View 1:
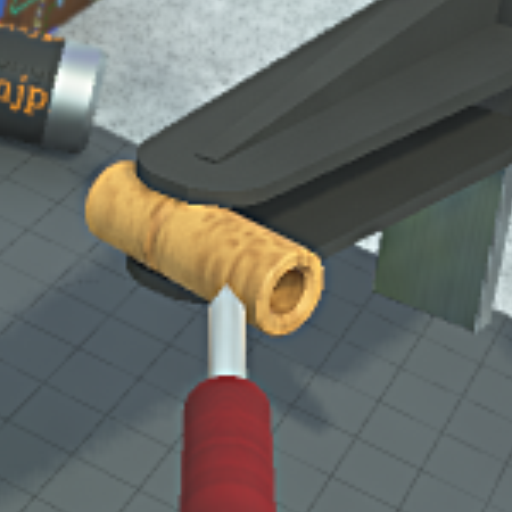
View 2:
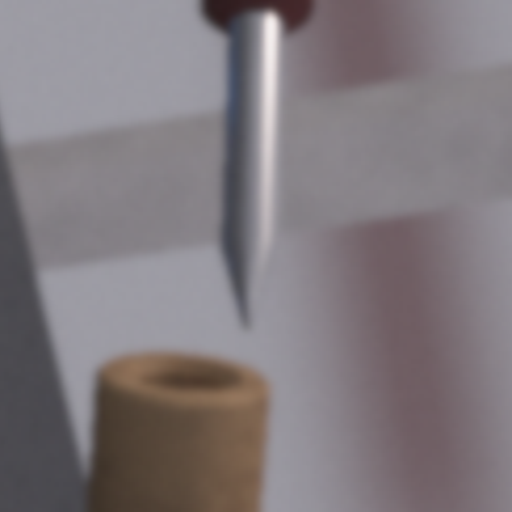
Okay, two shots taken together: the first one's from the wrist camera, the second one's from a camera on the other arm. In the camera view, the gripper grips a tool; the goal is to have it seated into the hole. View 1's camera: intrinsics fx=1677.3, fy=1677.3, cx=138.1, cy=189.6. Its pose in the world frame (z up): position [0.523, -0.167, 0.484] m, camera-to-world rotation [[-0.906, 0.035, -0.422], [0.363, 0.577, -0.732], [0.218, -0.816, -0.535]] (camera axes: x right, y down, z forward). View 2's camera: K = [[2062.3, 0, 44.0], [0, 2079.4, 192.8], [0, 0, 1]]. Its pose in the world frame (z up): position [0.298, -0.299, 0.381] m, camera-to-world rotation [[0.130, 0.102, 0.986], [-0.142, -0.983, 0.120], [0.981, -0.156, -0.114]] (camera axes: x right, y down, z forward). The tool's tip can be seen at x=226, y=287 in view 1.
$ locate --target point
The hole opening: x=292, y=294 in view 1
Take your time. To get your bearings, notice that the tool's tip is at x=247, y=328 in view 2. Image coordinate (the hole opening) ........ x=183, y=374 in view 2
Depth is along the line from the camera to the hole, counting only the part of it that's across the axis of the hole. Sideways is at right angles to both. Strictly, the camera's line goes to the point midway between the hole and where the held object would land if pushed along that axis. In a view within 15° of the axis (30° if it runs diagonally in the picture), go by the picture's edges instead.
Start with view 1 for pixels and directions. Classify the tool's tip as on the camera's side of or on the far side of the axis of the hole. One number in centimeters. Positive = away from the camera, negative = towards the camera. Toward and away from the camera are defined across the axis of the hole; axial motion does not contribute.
-1.2
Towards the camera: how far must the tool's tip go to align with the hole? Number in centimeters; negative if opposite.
-1.2
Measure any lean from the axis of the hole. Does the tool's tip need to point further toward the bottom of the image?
Yes
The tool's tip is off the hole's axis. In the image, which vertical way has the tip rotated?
Up
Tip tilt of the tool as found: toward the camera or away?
As found, the tip is tilted 37° away from the camera.
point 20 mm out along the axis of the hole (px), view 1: x=423, y=365
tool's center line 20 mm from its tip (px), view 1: x=226, y=379
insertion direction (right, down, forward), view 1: [-0.64, -0.34, 0.69]
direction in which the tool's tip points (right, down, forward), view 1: [0.04, -0.41, 0.91]
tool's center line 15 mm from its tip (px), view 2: x=252, y=138
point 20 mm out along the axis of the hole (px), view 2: x=207, y=47
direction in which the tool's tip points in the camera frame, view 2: [-0.08, 0.85, -0.52]
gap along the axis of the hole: 0.0 cm
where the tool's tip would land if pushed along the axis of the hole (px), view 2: x=247, y=332
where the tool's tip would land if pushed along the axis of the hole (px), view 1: x=224, y=286
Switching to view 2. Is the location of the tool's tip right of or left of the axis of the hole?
right
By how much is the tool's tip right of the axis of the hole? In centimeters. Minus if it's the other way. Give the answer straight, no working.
0.4
